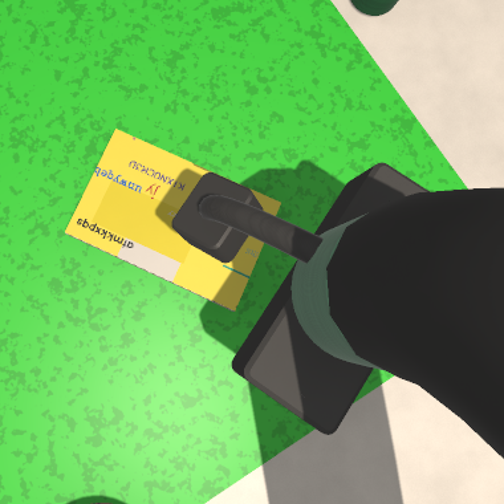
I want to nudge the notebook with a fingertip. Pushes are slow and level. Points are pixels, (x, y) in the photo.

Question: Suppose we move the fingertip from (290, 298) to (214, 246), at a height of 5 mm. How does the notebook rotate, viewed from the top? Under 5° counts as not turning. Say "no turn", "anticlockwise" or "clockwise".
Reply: no turn
